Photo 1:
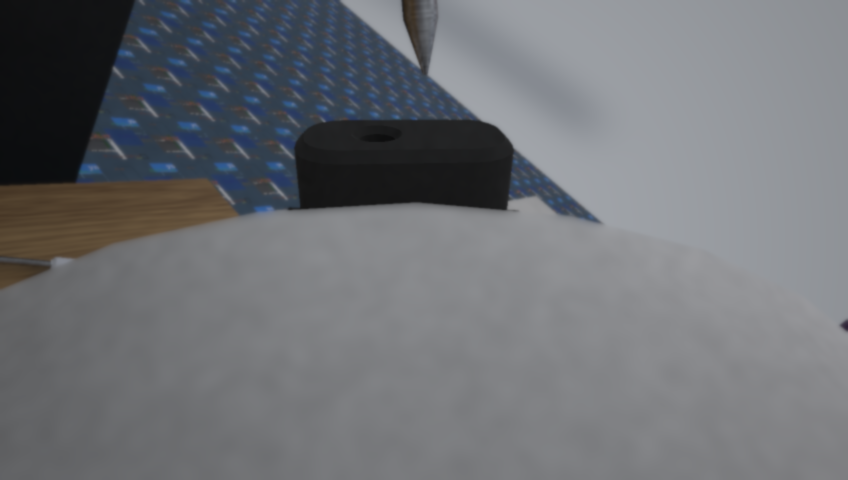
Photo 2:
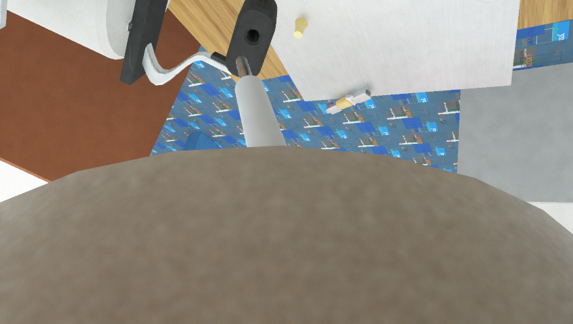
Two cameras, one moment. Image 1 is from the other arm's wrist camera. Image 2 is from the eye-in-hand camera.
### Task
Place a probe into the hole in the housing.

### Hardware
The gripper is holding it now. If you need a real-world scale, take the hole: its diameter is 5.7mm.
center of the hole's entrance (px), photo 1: [376, 133]
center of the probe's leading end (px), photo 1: [425, 74]
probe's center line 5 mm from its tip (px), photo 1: [422, 37]
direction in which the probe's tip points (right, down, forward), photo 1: [0.09, 0.94, 0.34]
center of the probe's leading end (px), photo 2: [239, 56]
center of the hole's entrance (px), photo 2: [252, 36]
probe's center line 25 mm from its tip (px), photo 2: [246, 77]
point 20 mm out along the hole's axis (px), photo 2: [248, 51]
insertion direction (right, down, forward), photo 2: [0.00, -0.59, 0.81]
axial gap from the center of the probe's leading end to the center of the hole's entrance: 10 mm
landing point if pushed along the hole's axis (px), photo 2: [242, 48]
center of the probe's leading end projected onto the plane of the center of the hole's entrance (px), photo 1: [423, 138]
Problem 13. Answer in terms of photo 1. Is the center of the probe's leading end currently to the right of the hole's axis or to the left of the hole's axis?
right
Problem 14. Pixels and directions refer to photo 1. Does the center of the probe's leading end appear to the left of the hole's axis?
no
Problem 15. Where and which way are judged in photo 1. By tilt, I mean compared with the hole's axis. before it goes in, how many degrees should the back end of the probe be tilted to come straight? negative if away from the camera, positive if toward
+10°
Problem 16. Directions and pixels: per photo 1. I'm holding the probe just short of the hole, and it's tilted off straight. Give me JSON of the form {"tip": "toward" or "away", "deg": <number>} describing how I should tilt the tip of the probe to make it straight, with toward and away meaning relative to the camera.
{"tip": "away", "deg": 10}
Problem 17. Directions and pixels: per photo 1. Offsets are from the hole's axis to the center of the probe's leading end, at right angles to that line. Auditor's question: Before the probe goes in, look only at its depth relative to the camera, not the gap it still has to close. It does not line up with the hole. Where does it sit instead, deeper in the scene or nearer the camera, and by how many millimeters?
Nearer the camera, 2 mm
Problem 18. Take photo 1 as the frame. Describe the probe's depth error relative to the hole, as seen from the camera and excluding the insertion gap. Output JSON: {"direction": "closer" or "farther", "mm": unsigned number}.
{"direction": "closer", "mm": 2}
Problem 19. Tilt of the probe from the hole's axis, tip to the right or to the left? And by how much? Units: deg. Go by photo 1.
6° right
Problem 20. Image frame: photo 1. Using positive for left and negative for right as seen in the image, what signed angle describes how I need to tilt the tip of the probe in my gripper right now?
6°
